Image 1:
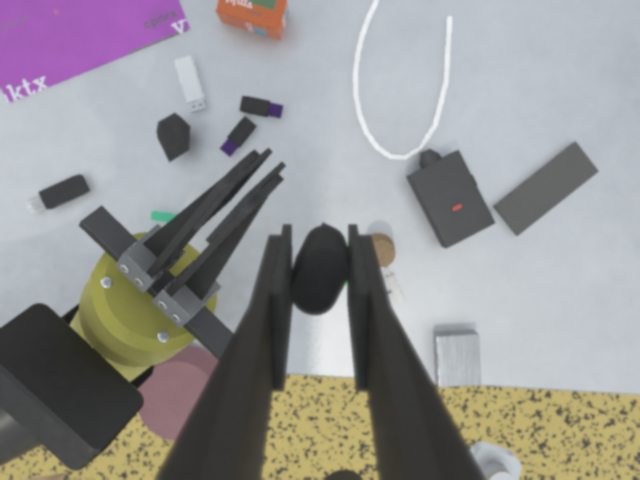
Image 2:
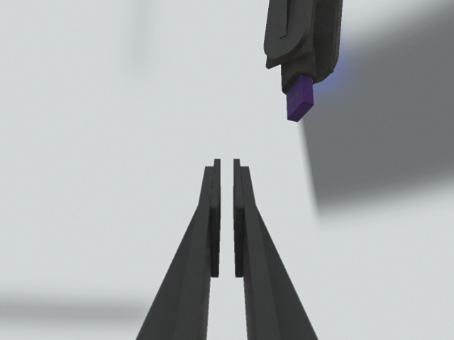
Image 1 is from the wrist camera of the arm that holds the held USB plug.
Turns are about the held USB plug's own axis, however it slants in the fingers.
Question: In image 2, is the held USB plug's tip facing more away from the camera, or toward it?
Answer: Toward
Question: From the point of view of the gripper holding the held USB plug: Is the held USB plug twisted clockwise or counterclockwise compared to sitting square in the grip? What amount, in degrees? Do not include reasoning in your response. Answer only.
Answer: 26° clockwise
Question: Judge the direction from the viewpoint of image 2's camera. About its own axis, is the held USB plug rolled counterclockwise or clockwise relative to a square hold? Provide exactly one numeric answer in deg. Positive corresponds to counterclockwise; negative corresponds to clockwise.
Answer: 26
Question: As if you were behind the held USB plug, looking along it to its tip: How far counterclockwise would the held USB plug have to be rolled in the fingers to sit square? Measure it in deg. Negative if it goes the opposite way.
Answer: 26
